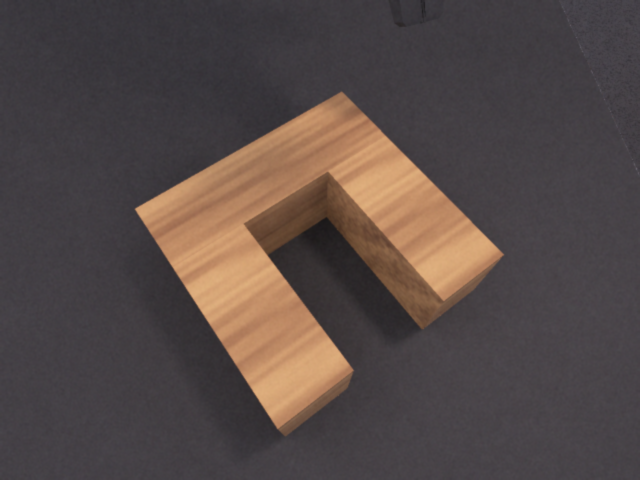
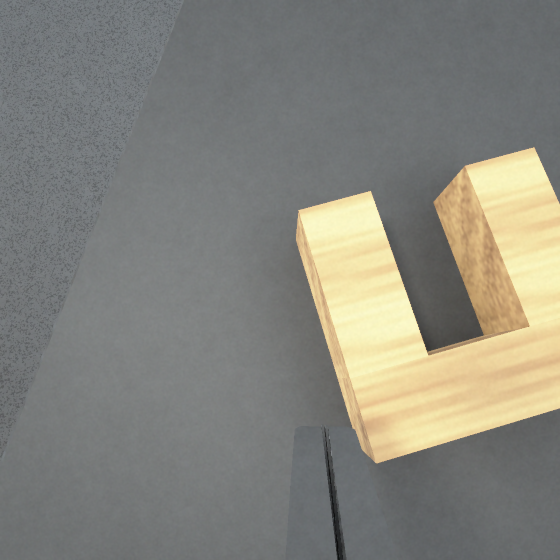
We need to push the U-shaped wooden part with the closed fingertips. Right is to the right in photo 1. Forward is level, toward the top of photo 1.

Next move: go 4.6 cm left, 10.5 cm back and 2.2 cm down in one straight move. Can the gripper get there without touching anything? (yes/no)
yes
